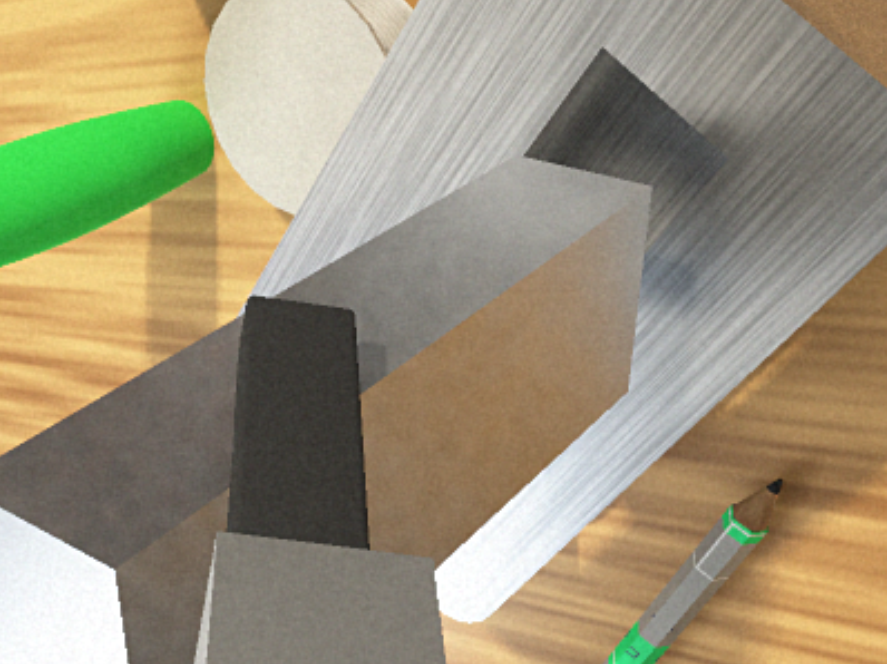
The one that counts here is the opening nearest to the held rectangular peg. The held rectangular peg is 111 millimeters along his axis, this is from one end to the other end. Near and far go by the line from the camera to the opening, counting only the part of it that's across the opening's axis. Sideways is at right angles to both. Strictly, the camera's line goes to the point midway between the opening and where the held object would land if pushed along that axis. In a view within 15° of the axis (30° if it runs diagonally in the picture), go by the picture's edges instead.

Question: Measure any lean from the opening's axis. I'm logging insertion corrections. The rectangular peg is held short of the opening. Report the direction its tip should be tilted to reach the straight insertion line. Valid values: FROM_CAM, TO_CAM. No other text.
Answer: FROM_CAM
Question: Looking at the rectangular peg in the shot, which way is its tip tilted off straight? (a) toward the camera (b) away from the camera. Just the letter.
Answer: a
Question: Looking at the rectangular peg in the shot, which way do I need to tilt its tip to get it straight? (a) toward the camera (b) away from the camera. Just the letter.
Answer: b
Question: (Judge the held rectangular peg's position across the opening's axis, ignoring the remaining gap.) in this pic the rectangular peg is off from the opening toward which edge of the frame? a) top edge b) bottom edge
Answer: b
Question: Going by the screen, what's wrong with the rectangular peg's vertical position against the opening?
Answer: It's low
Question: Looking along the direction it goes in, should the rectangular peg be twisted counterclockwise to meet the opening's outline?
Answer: No.
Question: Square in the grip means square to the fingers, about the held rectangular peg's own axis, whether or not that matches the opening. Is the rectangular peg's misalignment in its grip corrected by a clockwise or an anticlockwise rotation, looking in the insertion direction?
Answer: Clockwise
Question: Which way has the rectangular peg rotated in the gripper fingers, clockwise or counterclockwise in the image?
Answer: Counterclockwise
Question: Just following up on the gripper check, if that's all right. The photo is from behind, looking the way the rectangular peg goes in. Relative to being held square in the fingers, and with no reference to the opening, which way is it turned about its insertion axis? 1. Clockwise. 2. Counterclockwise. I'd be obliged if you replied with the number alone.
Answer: 2
